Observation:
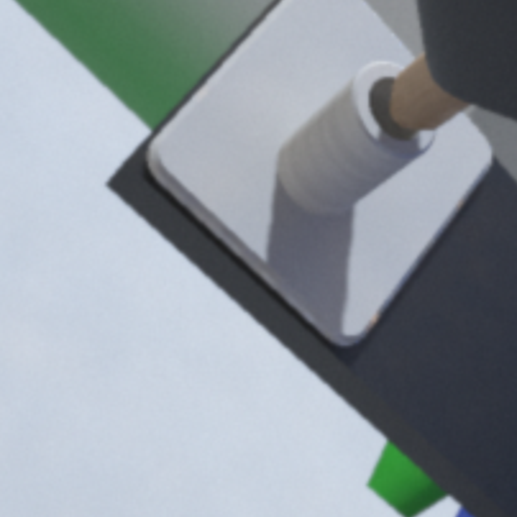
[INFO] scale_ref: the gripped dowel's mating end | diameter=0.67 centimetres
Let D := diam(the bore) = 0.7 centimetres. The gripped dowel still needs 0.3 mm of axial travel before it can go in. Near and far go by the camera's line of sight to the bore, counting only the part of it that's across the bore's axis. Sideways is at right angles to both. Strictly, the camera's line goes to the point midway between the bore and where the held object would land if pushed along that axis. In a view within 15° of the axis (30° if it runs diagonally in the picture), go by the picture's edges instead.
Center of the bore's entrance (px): [396, 108]
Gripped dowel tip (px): [404, 111]
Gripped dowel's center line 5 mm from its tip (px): [425, 95]
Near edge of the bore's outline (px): [377, 124]
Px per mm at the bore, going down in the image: 9.9
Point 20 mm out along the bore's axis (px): [492, 30]
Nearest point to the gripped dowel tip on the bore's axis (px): [398, 108]
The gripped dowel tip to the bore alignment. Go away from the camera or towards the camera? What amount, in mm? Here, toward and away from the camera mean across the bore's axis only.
0.5 mm towards
